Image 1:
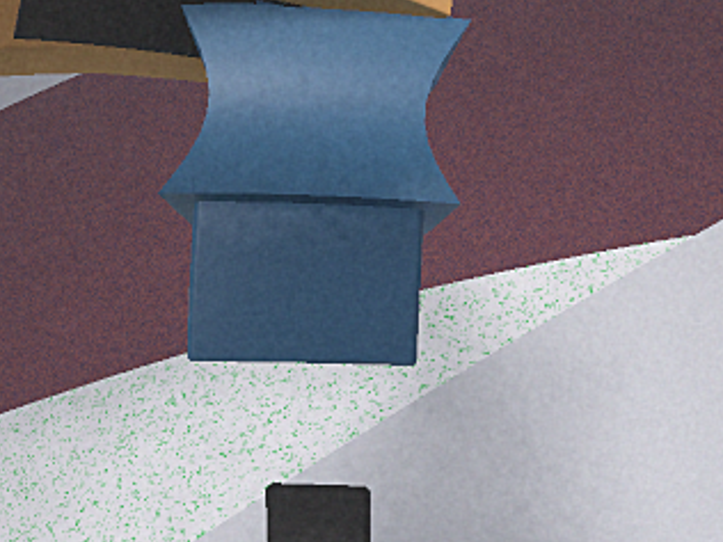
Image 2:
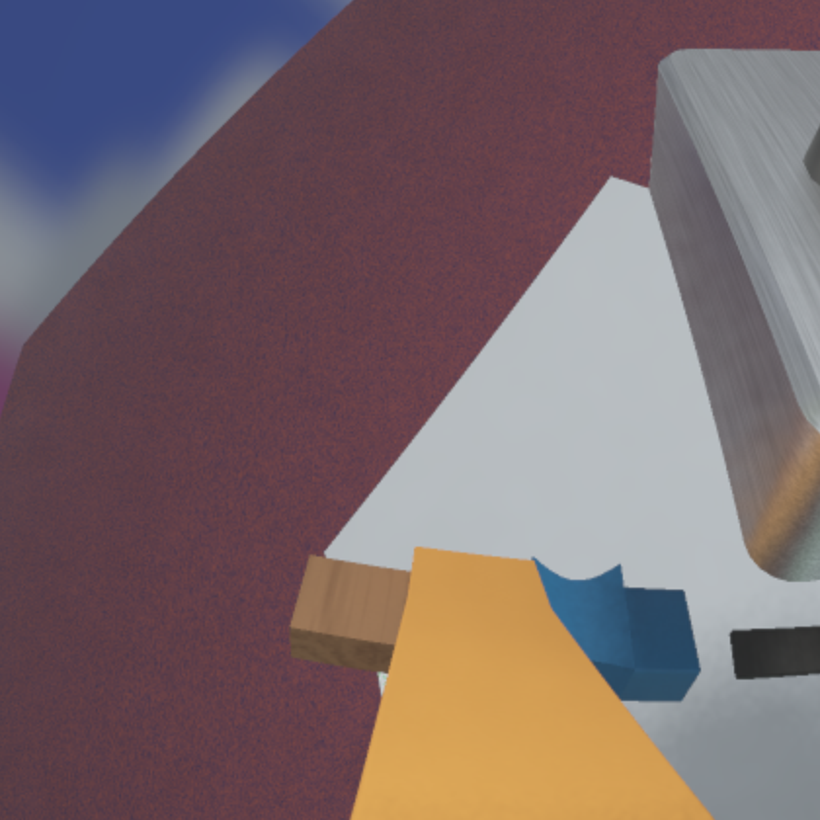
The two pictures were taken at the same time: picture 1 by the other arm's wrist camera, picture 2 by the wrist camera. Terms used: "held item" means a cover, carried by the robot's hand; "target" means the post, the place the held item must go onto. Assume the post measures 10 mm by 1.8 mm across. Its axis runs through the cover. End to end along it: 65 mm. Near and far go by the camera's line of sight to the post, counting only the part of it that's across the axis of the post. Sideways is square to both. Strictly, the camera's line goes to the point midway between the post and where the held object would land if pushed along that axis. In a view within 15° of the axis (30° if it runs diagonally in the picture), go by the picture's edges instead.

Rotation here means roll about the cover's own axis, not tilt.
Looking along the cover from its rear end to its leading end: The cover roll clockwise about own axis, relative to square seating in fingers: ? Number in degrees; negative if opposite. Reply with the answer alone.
25

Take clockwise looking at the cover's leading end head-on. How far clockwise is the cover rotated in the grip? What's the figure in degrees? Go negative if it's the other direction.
-25

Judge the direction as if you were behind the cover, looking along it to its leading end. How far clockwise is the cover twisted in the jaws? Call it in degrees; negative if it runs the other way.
25
